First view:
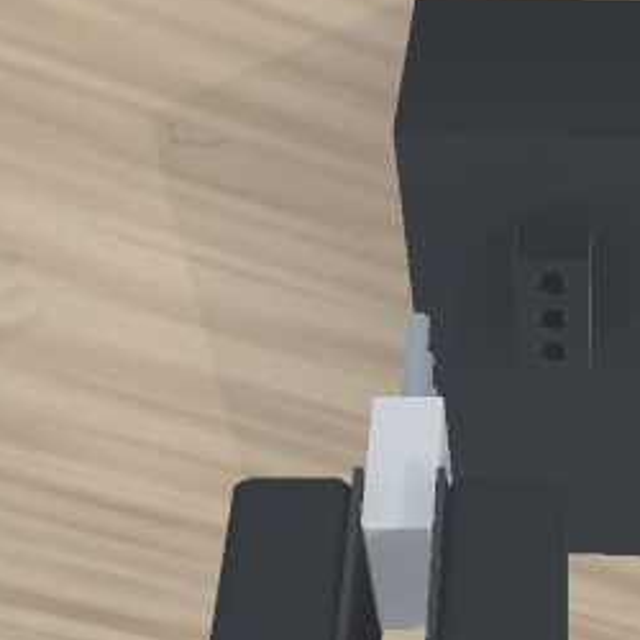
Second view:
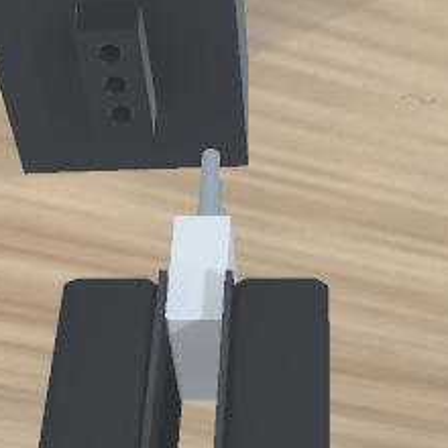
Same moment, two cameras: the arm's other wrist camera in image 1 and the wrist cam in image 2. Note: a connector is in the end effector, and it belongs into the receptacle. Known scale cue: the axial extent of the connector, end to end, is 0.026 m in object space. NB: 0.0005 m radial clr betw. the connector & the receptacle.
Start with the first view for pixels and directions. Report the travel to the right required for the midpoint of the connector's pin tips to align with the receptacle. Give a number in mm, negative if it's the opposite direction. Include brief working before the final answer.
Tip at [423, 356], receptacle at [552, 321]
Gap along the axis ≈ 10.7 mm
Pushed straight in, it lands at [434, 275]
Its miss has a component of 122.1 px to the left
Scale that way ≈ 10.01 px/mm
Offset = 122.1 / 10.01 = 12.2 mm
Final answer: 12.2
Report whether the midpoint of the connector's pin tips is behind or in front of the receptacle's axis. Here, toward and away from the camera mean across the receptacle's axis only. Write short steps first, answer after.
The first view: tip at [423, 356], receptacle at [552, 321]
The second view: tip at [214, 183], receptacle at [115, 86]
Let g be the gap along the axis, d the offset away from the first view's camera, and s the offset to the right in the first view
s ≈ -12.2 mm
In the first view it looks 4.3 mm out along the axis: 0.74 g + 0.67 d + 0.03 s = 4.3
In the second view it looks 10.2 mm out along the axis: 0.7 g - 0.71 d + 0.05 s = 10.2
Solving: g = 10.6 mm, d = -4.8 mm
Final answer: in front
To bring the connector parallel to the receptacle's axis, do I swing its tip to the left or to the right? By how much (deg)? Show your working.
Tip at [423, 356]
20 mm back along its center line: [410, 528]
If it were straight, that would be at [399, 528]
The difference has a component of 10.3 px to the right
At about 11.46 px/mm, that's 10.3 / 11.46 = 0.9 mm
Its rear end leans asin(0.9 / 20) = 3° that way, so its tip points to the left
Final answer: right, 3°
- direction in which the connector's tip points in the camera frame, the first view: [0.00, -0.80, 0.60]
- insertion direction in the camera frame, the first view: [0.05, -0.80, 0.60]
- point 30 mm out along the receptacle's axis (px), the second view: [99, 285]
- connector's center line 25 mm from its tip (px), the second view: [201, 357]
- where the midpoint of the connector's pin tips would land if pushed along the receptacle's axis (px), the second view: [215, 118]
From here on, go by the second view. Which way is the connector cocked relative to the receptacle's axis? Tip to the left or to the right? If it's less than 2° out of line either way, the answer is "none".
right
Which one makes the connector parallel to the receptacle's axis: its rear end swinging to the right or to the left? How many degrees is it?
right, 3°
